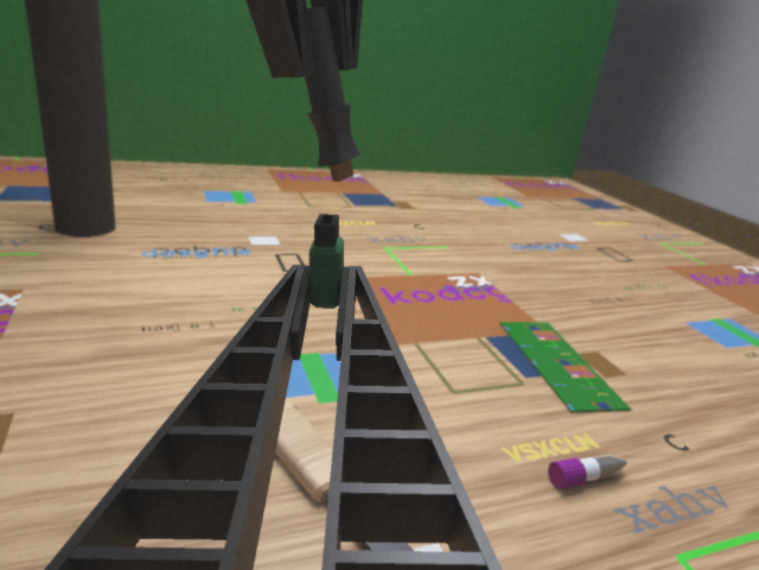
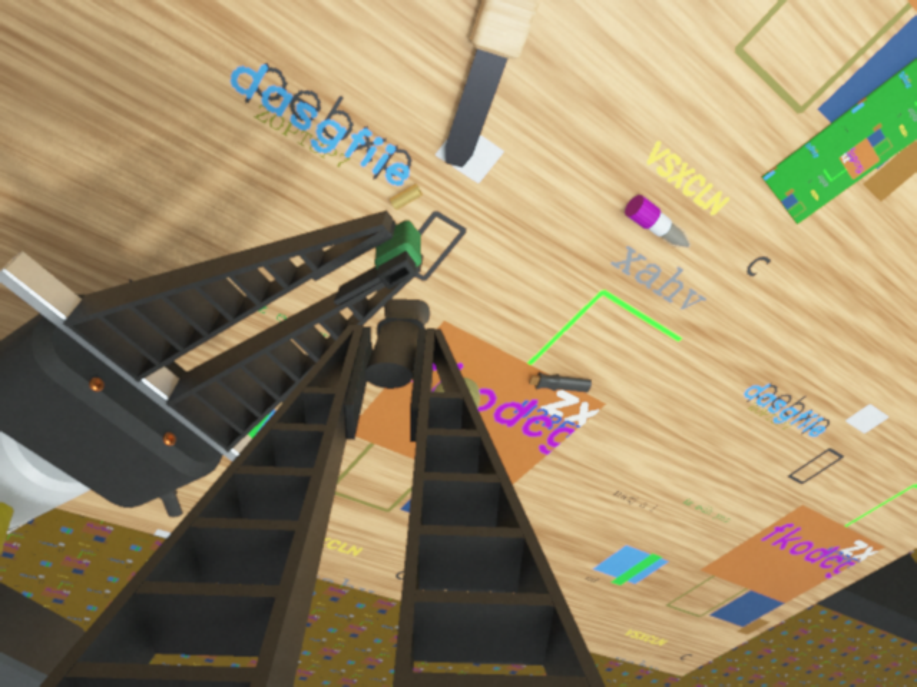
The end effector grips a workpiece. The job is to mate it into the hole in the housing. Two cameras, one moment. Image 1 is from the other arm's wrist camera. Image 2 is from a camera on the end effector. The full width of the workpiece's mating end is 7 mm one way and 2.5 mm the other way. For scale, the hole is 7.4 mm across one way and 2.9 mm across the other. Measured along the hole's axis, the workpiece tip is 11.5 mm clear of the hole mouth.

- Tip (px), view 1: x=343, y=178
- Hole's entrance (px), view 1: x=326, y=219
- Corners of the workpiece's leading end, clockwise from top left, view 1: x=332, y=181, x=347, y=174, x=354, y=174, x=339, y=181
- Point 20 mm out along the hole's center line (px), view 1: x=326, y=147
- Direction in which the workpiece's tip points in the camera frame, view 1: [0.18, 0.90, 0.39]
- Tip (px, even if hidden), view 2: x=409, y=305
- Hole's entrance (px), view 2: x=397, y=275
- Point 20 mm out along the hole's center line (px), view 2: x=395, y=313
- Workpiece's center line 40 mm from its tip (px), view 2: x=389, y=371
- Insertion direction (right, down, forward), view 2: [-0.05, -0.60, 0.80]
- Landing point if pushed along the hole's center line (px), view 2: x=409, y=284
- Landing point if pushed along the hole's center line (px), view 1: x=343, y=218

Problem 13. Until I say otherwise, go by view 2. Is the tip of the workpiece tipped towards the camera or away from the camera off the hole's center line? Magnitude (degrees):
Away, 10 degrees

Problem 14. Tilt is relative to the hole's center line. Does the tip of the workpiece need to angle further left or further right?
Further left

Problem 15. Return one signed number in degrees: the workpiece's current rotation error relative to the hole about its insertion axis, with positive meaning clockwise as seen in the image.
32

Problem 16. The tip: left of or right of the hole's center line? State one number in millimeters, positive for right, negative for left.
3.8

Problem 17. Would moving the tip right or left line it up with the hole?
Left

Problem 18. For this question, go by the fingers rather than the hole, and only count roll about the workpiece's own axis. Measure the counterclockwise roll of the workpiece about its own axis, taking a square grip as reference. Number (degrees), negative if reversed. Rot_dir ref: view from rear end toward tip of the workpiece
1

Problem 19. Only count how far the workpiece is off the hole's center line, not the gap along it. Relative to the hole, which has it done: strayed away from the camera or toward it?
away
